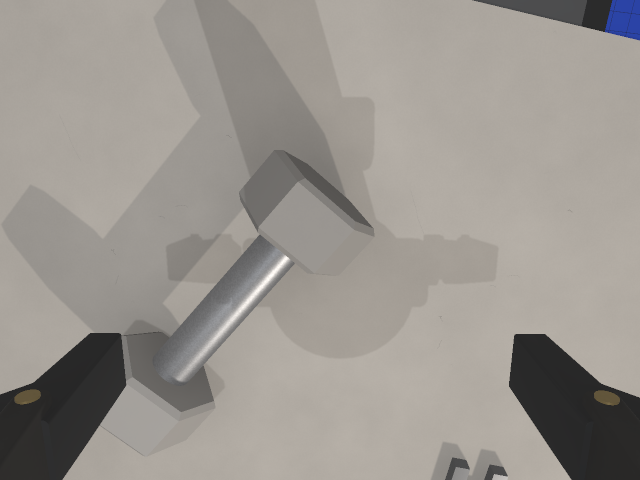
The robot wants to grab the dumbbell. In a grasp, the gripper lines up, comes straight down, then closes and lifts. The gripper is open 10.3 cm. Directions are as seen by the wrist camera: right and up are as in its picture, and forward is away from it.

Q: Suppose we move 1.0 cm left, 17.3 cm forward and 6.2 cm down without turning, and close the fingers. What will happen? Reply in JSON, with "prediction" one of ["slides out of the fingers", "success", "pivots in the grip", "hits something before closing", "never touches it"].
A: {"prediction": "hits something before closing"}
